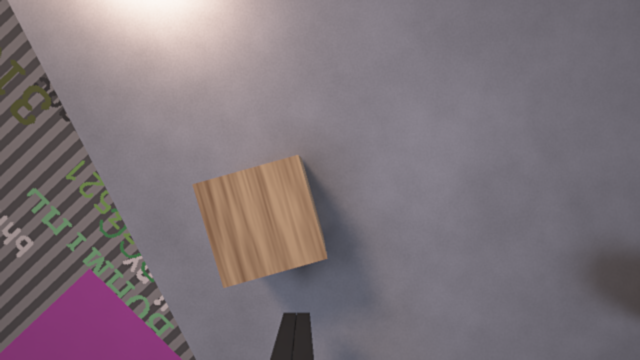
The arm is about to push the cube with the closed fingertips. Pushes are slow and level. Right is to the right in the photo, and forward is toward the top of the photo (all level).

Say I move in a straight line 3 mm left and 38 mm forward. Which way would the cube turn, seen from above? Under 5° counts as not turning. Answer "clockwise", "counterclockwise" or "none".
counterclockwise
